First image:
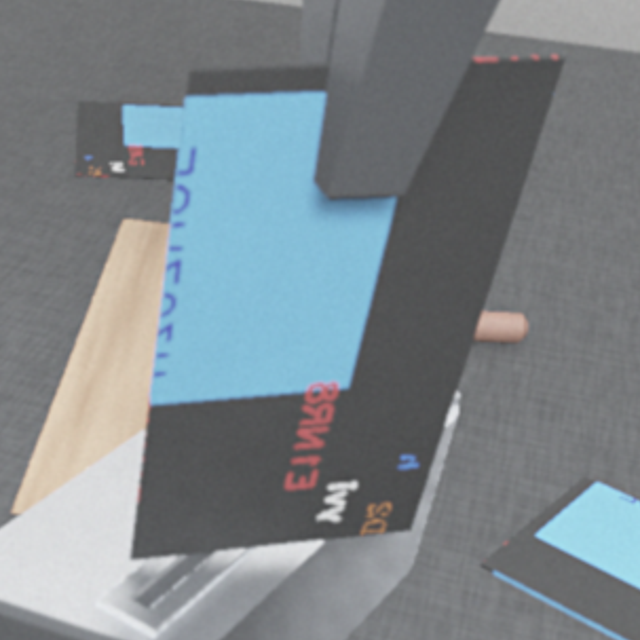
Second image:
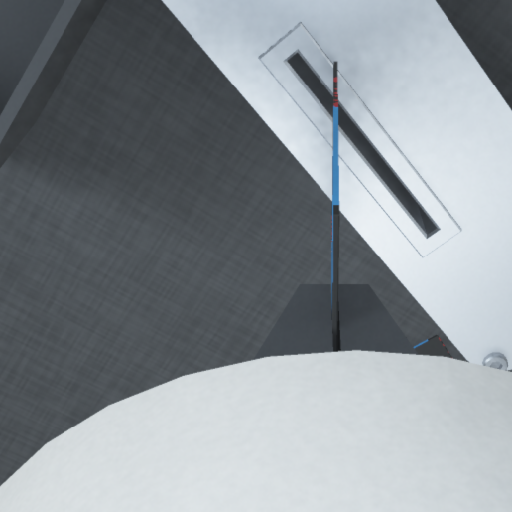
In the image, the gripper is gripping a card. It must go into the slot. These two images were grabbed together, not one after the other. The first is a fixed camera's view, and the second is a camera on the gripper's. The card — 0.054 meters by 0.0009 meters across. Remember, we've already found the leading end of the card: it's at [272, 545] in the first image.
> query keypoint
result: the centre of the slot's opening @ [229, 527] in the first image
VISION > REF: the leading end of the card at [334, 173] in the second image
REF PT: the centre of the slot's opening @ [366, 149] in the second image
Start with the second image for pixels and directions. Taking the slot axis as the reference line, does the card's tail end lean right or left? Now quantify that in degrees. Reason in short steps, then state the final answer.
Tip at [334, 173]
50 mm back along its center line: [334, 267]
If it were straight, that would be at [344, 267]
The difference has a component of 10.3 px left
At about 5.13 px/mm, that's 10.3 / 5.13 = 2.0 mm
Its tail end leans asin(2.0 / 50) = 2° that way, so its tip points right
=> Left, 2°

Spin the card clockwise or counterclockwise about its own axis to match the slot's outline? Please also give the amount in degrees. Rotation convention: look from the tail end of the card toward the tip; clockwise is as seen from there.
Counterclockwise, 39°

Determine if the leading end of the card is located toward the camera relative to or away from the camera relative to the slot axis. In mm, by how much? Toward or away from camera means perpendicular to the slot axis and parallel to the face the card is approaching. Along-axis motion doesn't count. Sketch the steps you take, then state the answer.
The second image: tip at [334, 173], slot at [366, 149]
The first image: tip at [272, 545], slot at [229, 527]
Let g be the gap along the axis, d the offset away from the second image's camera, and s the offset to the right in the second image
s ≈ -8.5 mm
In the second image it looks 3.9 mm out along the axis: 0.34 g + 0.94 d + 0.05 s = 3.9
In the first image it looks -1.8 mm out along the axis: 0.8 g + 0.34 d + 0.5 s = -1.8
Solving: g = 1.3 mm, d = 4.1 mm
=> Away, 4.1 mm
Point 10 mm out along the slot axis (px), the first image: [236, 484]
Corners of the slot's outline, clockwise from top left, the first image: [133, 598], [298, 460], [311, 466], [148, 606]
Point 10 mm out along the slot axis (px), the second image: [369, 164]
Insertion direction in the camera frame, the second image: [-0.02, -0.52, 0.85]
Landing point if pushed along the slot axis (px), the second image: [334, 171]
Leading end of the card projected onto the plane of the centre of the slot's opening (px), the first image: [271, 550]
